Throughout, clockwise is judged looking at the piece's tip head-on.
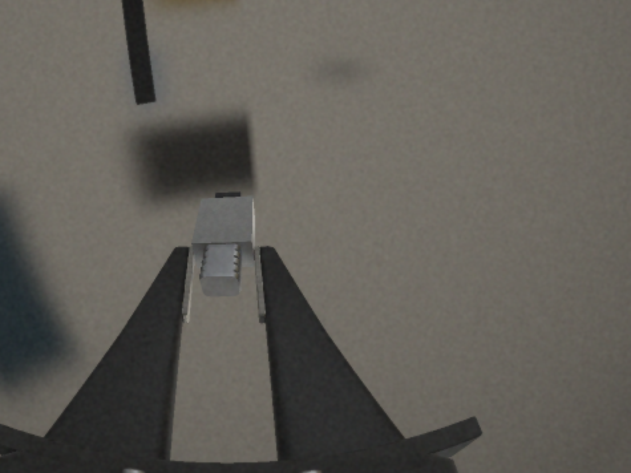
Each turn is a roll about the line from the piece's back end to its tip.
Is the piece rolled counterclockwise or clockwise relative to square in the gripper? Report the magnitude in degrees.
Clockwise, 6 deg
